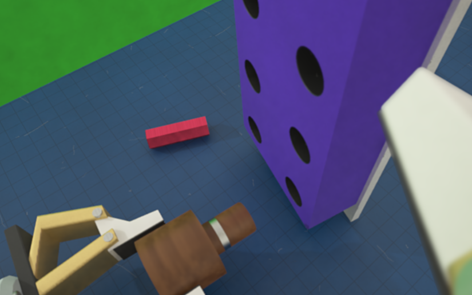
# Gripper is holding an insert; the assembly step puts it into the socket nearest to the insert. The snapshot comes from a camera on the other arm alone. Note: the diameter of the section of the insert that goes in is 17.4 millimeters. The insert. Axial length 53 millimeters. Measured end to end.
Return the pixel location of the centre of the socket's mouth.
(293, 191)
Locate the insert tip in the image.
(247, 216)
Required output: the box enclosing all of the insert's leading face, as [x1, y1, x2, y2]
[239, 202, 256, 229]
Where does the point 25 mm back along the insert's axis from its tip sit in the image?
(205, 242)
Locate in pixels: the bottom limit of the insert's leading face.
(255, 229)
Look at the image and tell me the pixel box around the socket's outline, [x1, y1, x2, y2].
[285, 176, 301, 206]
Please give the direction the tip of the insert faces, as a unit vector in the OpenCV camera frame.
[0.82, -0.46, 0.33]
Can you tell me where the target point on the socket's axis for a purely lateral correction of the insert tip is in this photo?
(246, 214)
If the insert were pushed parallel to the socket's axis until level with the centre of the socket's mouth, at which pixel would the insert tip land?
(295, 192)
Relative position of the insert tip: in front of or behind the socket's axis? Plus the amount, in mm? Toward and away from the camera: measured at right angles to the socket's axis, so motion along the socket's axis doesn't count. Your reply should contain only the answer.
2 mm in front
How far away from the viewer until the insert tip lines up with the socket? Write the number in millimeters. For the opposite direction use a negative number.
2
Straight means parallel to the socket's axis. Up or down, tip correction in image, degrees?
Down 6°
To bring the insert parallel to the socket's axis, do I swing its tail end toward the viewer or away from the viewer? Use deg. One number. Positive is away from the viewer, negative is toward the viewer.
3
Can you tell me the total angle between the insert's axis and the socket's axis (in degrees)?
6
